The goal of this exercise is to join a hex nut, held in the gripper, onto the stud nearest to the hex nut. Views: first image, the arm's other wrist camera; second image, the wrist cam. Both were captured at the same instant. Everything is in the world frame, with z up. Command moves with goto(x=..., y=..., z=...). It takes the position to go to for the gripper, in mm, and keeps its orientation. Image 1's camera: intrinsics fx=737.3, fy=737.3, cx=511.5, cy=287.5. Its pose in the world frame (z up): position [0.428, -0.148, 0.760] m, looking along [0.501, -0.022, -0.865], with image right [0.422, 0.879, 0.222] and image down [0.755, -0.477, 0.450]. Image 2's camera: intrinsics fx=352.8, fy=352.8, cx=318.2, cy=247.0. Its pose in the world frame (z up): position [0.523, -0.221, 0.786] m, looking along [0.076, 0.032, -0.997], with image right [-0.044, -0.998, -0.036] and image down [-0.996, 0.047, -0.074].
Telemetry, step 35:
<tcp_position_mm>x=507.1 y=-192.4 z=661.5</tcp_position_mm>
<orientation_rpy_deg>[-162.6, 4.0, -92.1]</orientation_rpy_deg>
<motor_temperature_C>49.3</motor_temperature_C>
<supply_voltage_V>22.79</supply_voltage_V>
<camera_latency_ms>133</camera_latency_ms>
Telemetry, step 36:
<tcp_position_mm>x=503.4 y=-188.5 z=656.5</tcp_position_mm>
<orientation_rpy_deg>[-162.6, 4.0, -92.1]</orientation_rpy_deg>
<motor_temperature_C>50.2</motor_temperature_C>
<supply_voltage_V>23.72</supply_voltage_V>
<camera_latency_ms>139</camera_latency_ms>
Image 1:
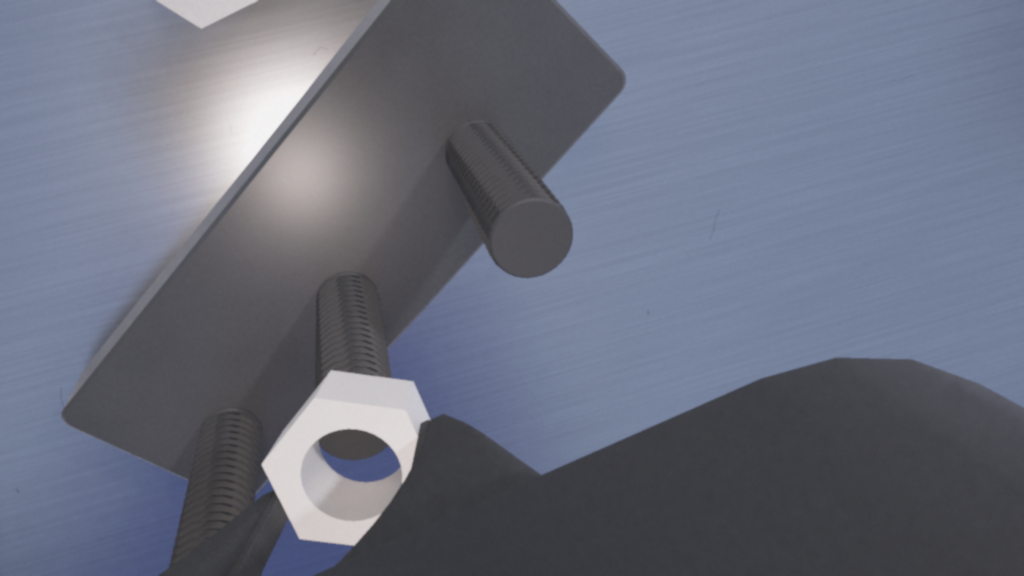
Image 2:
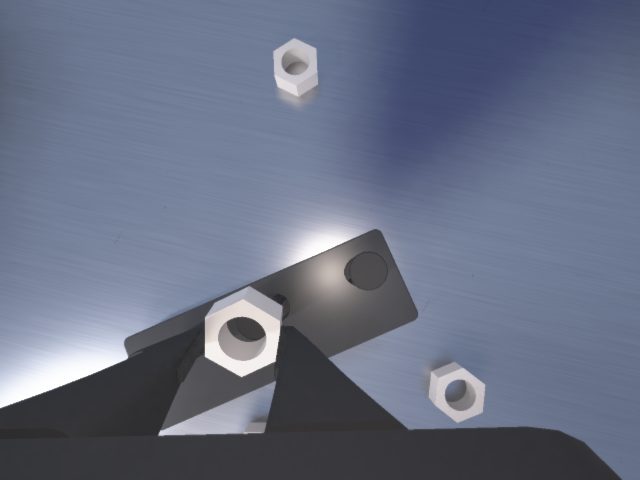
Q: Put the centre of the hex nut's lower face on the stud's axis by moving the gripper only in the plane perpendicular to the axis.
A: goto(x=503.4, y=-190.0, z=656.5)
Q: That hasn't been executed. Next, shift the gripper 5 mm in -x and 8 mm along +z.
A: goto(x=498.4, y=-188.5, z=664.5)
